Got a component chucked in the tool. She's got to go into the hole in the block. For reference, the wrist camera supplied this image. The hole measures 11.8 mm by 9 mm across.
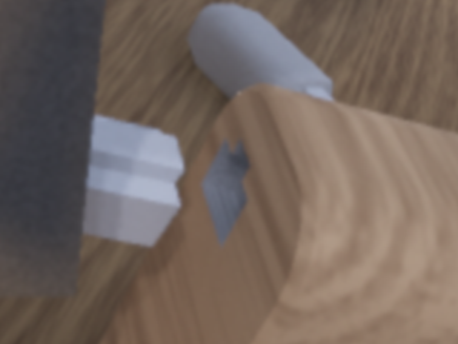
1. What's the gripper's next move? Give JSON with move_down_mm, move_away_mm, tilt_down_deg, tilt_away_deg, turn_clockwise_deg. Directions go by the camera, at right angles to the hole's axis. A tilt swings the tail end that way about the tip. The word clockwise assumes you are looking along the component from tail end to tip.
{"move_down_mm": -1.3, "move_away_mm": 0.2, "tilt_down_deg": -1, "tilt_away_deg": 6, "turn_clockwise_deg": -8}
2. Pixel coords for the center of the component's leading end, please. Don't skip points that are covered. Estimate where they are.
(158, 188)
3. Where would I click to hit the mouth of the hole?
(223, 191)
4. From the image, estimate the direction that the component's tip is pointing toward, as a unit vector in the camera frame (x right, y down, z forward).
[0.93, 0.16, 0.32]
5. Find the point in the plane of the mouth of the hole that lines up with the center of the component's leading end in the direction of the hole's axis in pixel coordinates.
(221, 203)
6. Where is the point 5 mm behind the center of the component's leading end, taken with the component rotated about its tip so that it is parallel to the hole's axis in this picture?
(116, 178)
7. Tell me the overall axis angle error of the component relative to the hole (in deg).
6°
